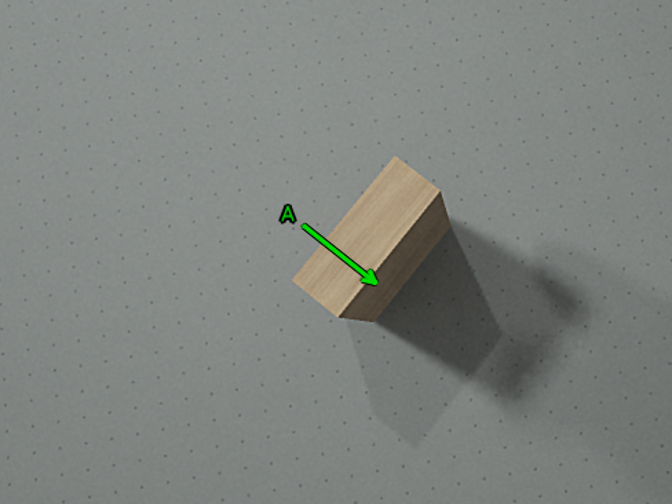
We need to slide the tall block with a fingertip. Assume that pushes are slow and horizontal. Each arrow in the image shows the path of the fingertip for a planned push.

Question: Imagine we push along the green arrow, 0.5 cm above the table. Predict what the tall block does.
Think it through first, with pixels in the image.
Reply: The push goes from (304, 226) to (375, 282).
In the image, it goes mostly right.
The center of mass is at (383, 248). Projected to the push's height, it's at (393, 258).
The push's line passes below the center of mass.
Pushing right, below the center of mass, turns it counterclockwise.
Answer: It slides, and turns counterclockwise by about 15° (seen from above).
